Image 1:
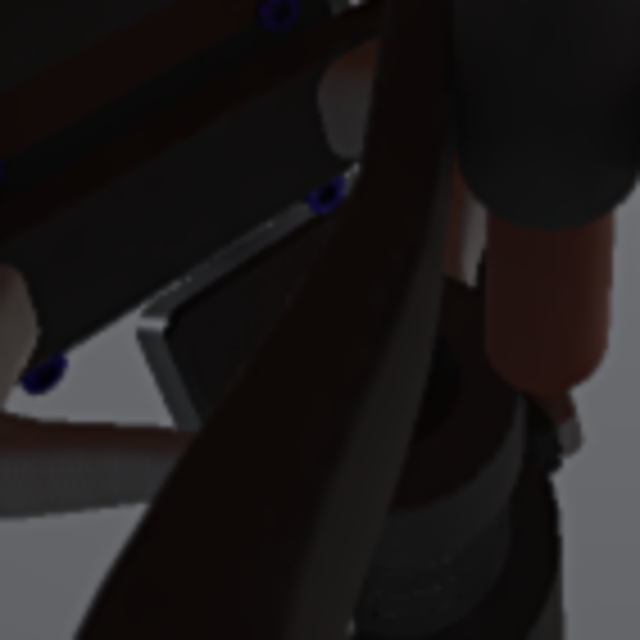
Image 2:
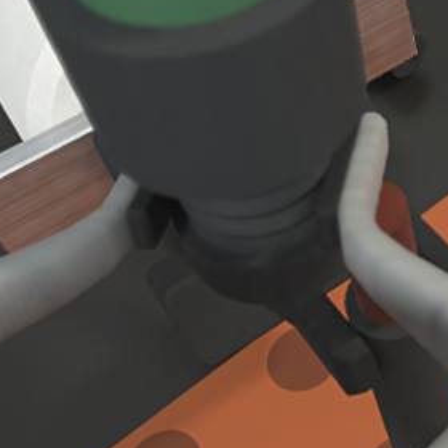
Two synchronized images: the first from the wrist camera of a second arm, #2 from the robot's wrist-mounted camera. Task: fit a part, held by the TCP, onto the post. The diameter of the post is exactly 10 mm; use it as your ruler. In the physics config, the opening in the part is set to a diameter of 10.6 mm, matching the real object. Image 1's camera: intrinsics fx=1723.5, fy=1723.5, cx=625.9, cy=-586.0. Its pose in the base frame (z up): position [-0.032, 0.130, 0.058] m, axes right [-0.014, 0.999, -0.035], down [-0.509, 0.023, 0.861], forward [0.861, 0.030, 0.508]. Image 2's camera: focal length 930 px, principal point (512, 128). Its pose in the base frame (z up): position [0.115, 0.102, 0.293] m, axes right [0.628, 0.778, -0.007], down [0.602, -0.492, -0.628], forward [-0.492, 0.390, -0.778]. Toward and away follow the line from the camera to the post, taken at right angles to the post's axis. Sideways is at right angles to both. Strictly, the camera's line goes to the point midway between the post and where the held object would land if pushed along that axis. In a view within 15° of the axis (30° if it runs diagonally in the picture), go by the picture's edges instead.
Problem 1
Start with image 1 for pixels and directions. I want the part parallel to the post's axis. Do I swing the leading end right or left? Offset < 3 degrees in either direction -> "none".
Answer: none
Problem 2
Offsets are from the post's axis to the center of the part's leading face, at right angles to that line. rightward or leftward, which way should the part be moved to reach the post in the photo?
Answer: rightward
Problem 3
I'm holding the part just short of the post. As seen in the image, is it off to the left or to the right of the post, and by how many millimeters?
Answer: To the left, 12.1 mm
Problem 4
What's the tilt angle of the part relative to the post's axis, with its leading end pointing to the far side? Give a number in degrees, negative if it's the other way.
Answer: -1.7
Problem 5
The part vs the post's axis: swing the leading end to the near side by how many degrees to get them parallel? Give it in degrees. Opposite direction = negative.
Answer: -1.7
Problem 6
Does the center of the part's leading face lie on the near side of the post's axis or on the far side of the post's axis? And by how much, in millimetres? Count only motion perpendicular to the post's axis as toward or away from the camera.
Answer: Far side, 1.5 mm
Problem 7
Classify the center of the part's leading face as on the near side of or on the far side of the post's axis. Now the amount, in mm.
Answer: Far side, 1.5 mm
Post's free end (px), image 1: (546, 333)
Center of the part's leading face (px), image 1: (397, 382)
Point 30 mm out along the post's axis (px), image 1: (541, 545)
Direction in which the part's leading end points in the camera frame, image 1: [0.00, -0.86, -0.51]
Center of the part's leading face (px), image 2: (276, 229)
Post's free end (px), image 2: (369, 209)
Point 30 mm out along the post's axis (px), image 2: (327, 46)
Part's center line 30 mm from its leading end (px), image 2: (221, 52)
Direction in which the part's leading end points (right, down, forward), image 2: [-0.02, 0.65, 0.76]
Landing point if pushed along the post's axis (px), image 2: (290, 263)
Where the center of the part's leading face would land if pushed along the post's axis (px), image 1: (394, 325)
